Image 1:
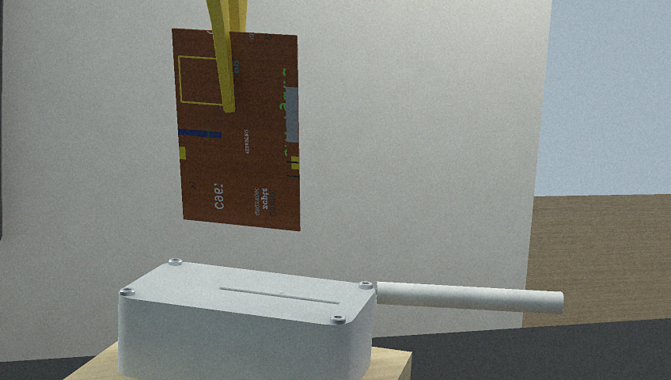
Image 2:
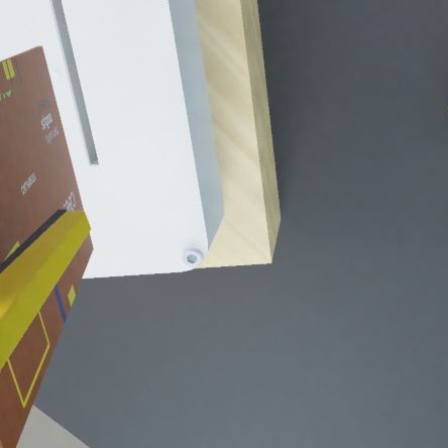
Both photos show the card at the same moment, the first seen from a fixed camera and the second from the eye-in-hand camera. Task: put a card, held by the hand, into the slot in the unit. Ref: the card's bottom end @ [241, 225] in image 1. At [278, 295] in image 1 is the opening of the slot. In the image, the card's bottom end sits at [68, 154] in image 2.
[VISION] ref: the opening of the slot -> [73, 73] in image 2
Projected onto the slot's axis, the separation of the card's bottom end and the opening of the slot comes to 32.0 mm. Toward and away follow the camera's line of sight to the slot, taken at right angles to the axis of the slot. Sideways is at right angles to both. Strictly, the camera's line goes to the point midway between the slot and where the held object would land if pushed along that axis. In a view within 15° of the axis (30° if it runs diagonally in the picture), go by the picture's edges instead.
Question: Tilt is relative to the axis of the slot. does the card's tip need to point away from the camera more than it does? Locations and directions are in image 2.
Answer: no
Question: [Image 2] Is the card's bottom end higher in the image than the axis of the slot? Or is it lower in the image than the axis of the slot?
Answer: lower
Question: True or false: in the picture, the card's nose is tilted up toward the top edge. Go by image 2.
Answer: True
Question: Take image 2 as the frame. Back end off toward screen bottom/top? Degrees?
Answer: Toward screen bottom, 5°
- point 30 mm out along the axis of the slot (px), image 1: [281, 230]
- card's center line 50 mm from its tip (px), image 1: [236, 116]
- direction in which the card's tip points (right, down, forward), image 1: [0.00, 0.93, 0.37]
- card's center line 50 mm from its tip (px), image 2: [17, 221]
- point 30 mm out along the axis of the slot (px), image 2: [26, 89]
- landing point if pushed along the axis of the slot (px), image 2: [109, 127]
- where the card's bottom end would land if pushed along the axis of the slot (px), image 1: [238, 295]
